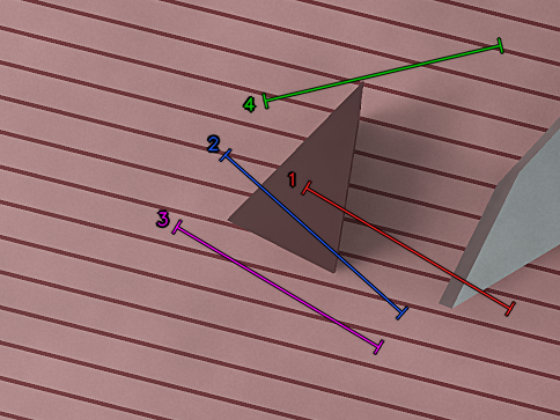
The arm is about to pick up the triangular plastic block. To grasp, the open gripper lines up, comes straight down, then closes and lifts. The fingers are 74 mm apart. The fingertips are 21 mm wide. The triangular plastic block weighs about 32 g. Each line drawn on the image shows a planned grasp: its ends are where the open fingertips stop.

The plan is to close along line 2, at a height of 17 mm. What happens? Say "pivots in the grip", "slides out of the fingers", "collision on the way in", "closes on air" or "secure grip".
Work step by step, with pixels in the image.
Open fingertips: [225, 155] and [402, 313]
Way in: clear.
The fingers overlap it by 27 mm from their tips.
Width at the pads: 30 mm
Once gripped, the pads press on it head-on.
Weight: about 32 g
Center of mass: [312, 199], 10 mm horizontally from the middle of where it's gripped
The pads can hold that.
Answer: secure grip
